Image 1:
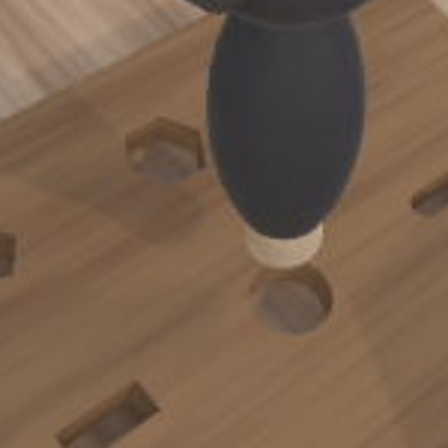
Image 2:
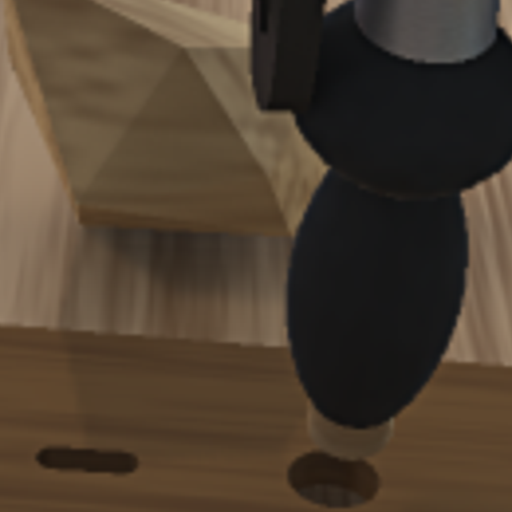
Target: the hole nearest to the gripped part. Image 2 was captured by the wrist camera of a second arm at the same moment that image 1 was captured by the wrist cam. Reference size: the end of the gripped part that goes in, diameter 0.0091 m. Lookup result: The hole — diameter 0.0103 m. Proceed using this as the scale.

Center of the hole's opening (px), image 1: x=291, y=296
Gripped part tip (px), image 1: x=283, y=239
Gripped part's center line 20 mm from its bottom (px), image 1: x=286, y=115
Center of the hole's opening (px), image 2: x=333, y=478
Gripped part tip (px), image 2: x=348, y=429
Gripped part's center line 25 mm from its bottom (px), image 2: x=380, y=257
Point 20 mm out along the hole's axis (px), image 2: x=355, y=327
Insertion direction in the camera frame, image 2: [-0.14, 0.84, 0.52]
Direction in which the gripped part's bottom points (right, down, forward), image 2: [-0.15, 0.73, 0.67]
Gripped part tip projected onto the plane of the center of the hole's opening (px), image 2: x=338, y=495
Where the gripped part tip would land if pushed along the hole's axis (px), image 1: x=272, y=280
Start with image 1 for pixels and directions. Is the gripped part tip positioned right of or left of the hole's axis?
Left
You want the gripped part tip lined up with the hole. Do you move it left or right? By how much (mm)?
2.7 mm right
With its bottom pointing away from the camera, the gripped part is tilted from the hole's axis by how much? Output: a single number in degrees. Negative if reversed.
-6
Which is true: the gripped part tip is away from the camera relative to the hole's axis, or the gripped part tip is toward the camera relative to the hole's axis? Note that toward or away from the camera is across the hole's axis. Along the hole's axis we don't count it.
Away
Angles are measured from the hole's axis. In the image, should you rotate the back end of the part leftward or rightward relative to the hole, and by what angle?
Rightward, 9°
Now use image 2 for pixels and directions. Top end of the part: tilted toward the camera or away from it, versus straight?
Toward
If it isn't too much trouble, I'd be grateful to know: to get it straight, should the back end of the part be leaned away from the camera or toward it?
Away
